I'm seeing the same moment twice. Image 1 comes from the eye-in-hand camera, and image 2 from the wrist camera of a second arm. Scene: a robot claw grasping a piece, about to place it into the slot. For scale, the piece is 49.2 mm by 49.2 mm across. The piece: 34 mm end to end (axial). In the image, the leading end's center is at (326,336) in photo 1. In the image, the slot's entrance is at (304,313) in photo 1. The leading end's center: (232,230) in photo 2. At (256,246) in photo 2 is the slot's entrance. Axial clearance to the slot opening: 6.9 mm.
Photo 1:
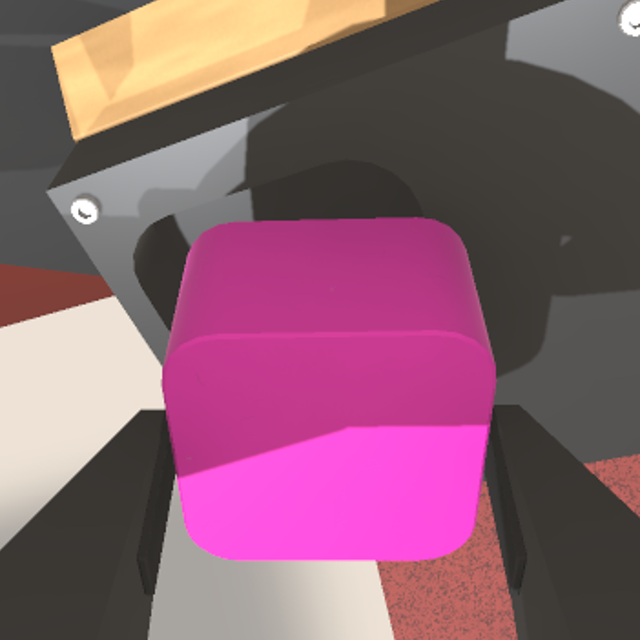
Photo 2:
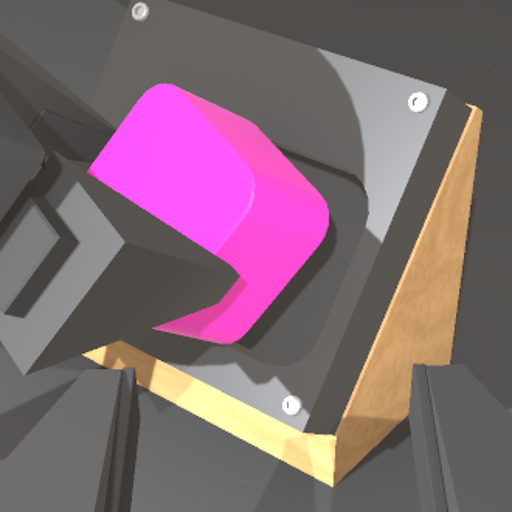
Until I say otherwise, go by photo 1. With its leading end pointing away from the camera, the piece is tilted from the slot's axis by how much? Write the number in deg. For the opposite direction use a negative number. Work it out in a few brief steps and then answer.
If it were straight, the piece would be seen about 39° from end-on
It's seen about 36° from end-on
Its back end leans 39 - 36 = 3° toward the camera, so its leading end points away from the camera
So: 3

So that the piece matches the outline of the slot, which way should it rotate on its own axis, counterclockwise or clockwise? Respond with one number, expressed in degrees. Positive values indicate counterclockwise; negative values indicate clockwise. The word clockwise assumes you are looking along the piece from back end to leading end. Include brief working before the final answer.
Across its leading end, its midline runs from (198,338) to (456,334)
Matched to the slot, that would run from (211,374) to (451,294)
So it's rolled about 21° clockwise
So: 21

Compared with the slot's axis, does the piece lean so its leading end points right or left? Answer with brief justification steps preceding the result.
Leading end at (326,336)
30 mm back along its center line: (328,445)
If it were straight, that would be at (307,452)
The difference has a component of 18.5 px right
At about 6.18 px/mm, that's 18.5 / 6.18 = 3.0 mm
Its back end leans asin(3.0 / 30) = 6° that way, so its leading end points left
So: Left
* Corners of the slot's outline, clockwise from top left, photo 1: (108,235), (395,139), (487,386), (237,439)
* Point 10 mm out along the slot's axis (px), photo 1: (297,346)
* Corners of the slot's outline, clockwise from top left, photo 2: (214,119), (384,182), (300,382), (141,304)
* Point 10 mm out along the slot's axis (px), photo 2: (238,240)
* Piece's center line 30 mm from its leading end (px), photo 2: (161,206)
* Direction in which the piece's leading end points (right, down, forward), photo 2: [0.61, 0.12, 0.78]
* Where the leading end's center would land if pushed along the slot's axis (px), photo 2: (244,235)
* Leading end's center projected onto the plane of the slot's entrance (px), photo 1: (330,313)

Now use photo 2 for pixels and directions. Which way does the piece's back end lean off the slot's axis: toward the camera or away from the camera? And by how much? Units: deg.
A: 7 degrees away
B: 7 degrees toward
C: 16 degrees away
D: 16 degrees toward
A

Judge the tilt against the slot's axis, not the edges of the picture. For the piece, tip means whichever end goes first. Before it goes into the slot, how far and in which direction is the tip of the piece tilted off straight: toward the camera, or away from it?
7° toward the camera
